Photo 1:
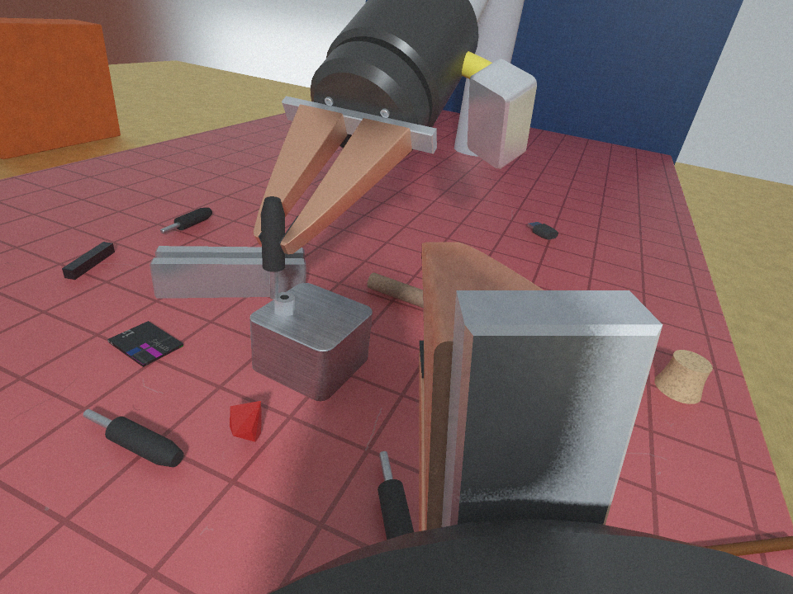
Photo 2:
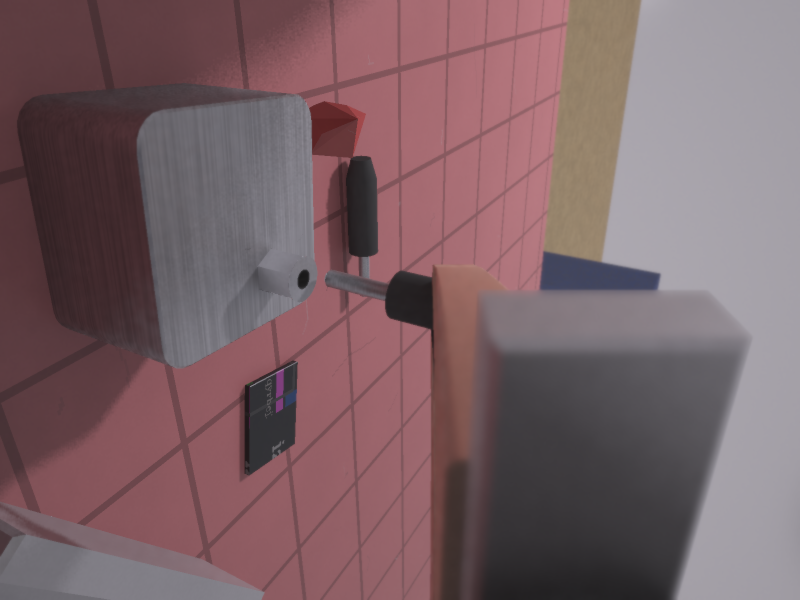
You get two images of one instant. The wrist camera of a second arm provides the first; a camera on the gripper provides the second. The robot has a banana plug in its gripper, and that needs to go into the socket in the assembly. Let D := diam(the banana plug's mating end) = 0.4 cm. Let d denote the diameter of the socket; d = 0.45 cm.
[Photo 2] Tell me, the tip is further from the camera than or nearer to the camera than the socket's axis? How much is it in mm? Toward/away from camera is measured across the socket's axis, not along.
Further, 6.3 mm
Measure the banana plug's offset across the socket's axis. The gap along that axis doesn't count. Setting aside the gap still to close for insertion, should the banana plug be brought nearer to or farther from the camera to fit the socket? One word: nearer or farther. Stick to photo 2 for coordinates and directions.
nearer
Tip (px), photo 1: (274, 298)
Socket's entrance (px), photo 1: (284, 297)
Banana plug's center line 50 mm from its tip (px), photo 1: (272, 203)
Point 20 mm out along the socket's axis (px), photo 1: (284, 262)
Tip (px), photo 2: (328, 277)
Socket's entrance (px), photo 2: (303, 279)
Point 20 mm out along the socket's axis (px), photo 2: (381, 299)
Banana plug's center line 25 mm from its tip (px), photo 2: (426, 302)
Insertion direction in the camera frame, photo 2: [-0.88, -0.22, 0.43]
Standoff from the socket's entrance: 2.1 mm
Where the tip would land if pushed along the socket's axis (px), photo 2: (320, 275)
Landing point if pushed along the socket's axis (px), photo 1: (274, 301)
